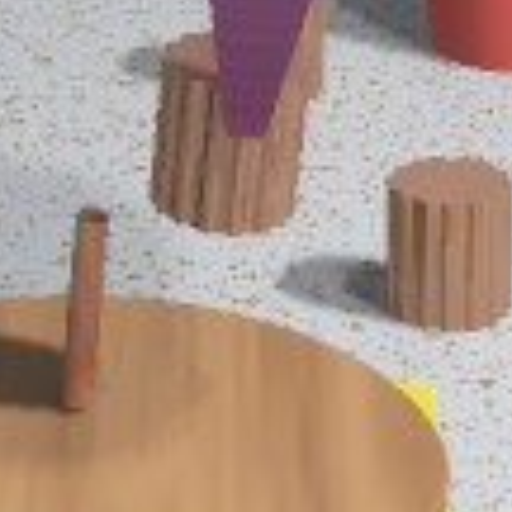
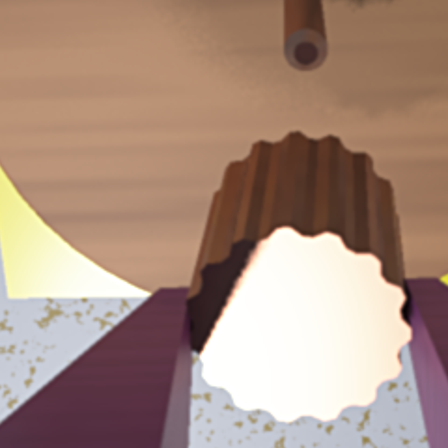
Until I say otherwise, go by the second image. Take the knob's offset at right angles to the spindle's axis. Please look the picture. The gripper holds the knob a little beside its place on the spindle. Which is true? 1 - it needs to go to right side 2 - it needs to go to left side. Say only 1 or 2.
1
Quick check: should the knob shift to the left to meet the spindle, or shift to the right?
It should shift to the right.
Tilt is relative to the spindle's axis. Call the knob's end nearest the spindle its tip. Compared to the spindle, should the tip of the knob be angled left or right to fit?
Left.
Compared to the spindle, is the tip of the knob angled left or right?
Right.
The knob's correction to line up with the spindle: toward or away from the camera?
Toward
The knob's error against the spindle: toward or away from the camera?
Away
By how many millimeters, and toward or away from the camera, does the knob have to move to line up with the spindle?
19 mm toward the camera.
